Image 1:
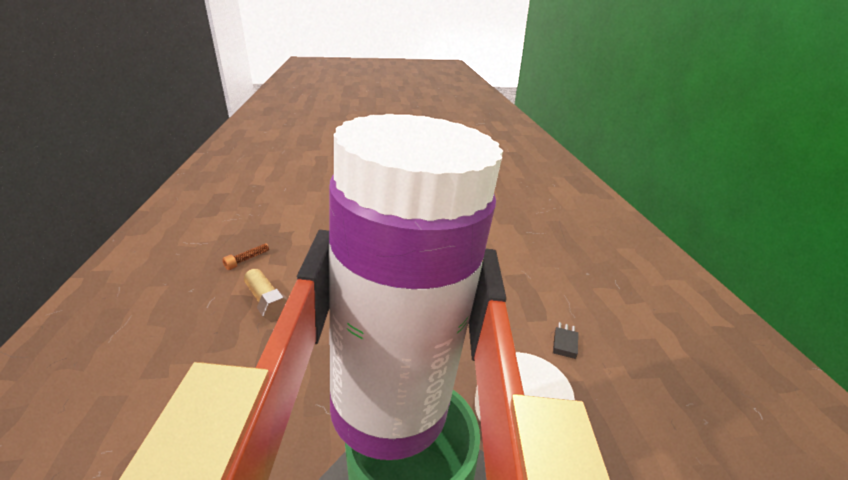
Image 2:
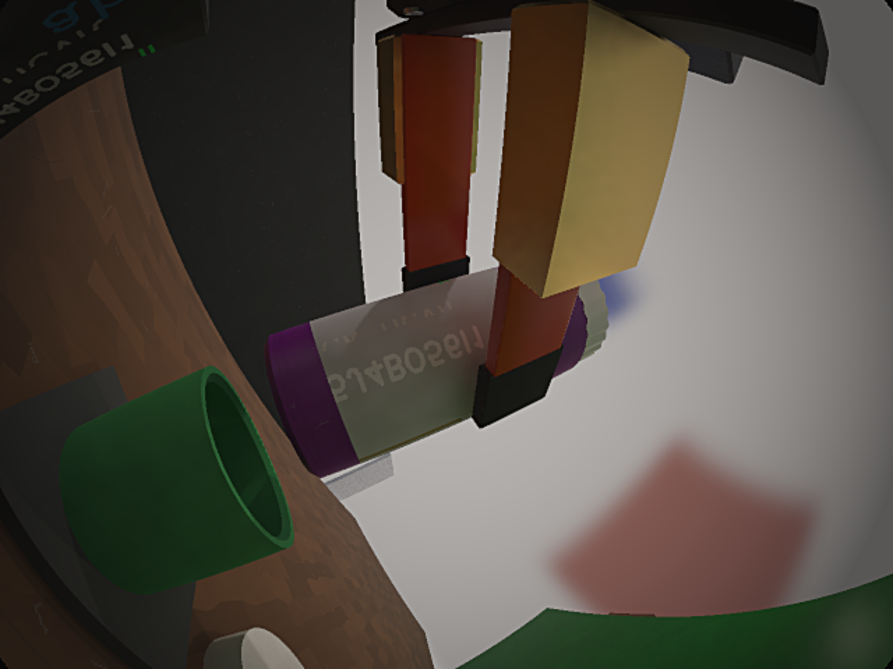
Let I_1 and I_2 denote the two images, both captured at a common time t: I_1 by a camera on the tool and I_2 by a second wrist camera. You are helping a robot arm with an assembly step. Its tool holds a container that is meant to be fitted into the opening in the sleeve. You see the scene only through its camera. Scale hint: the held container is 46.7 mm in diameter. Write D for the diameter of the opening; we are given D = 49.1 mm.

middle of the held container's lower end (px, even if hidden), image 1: (389, 406)
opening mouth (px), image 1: (412, 430)
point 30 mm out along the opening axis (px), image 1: (414, 384)
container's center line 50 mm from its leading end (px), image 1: (399, 313)
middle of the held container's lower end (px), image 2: (289, 408)
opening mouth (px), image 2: (249, 456)
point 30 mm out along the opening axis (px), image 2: (338, 418)
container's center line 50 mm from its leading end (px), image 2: (433, 357)
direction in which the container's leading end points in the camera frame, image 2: [-0.88, 0.31, -0.35]
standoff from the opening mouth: 17.1 mm
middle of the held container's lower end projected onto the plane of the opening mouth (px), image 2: (241, 429)
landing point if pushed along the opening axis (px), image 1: (389, 432)
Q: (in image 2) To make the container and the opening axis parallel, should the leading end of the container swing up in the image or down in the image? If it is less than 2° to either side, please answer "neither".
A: down
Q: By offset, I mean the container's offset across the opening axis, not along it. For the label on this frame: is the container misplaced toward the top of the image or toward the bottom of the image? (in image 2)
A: Top
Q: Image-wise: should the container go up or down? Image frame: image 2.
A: Down
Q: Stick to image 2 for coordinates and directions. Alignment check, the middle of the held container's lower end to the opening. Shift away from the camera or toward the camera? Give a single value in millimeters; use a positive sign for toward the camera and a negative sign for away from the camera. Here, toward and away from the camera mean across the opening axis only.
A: 5.2
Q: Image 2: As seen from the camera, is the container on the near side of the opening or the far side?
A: far
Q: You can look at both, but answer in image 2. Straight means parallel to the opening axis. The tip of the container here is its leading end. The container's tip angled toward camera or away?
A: away
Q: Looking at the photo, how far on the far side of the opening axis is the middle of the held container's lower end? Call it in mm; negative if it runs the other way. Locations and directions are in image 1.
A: -0.5
